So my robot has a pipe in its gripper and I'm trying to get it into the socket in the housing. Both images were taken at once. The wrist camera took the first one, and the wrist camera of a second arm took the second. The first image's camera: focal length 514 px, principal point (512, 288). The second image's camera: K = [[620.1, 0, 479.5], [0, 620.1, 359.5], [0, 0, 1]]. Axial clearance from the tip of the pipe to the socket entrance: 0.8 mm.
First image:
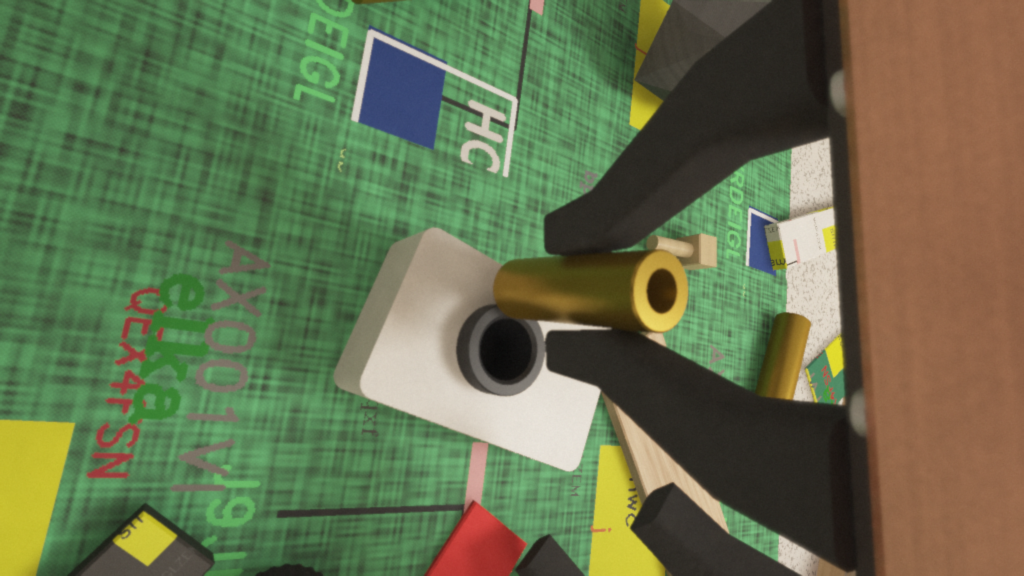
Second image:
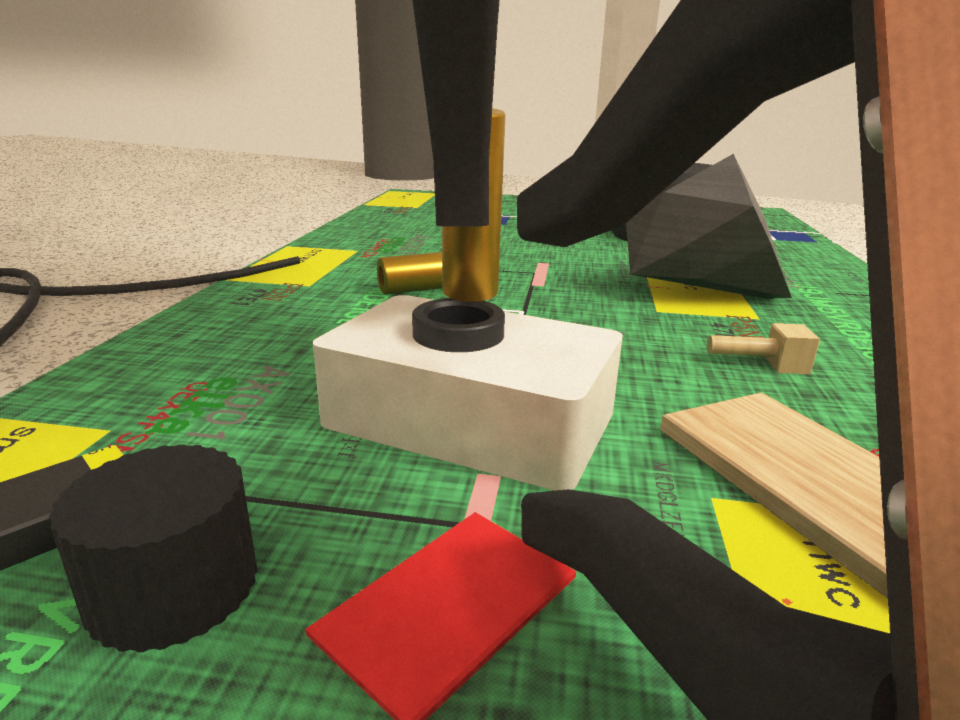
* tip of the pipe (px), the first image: (518, 288)
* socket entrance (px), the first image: (509, 349)
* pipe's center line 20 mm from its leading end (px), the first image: (567, 289)
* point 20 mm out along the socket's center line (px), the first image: (557, 351)
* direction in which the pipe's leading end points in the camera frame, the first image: [-0.55, -0.01, 0.84]
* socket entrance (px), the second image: (458, 311)
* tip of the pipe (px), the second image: (470, 290)
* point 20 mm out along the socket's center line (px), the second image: (459, 234)
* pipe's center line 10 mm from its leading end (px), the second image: (470, 256)
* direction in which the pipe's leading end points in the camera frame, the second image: [-0.02, 0.87, 0.48]
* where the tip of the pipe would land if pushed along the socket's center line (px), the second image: (470, 293)
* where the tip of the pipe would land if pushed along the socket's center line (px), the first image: (517, 289)

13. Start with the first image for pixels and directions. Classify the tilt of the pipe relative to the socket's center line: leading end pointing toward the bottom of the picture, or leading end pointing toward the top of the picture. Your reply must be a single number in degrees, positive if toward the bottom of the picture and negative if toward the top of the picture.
-5

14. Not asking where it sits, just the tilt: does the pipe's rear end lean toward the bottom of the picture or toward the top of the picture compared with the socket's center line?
down

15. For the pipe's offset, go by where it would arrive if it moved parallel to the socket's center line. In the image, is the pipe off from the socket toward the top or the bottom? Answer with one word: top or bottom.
top

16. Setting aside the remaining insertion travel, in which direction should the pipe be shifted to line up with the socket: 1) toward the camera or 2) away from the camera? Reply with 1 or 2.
1

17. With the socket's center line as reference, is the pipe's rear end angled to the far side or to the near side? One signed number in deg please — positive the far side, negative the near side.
0
